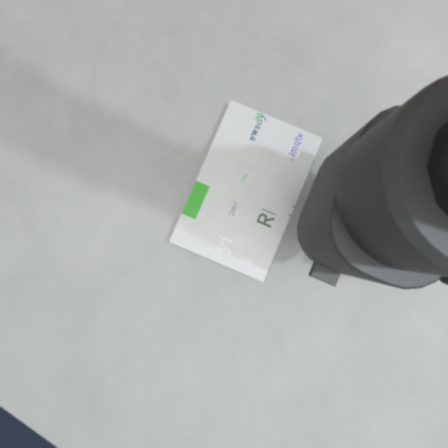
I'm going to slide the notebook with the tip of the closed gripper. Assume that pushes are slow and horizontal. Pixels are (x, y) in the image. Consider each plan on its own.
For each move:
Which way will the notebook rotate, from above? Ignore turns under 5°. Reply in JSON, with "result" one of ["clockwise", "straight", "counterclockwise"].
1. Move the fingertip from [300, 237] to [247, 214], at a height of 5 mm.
{"result": "clockwise"}
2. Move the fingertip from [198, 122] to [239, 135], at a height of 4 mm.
{"result": "clockwise"}
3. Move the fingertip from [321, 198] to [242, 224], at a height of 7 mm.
{"result": "clockwise"}
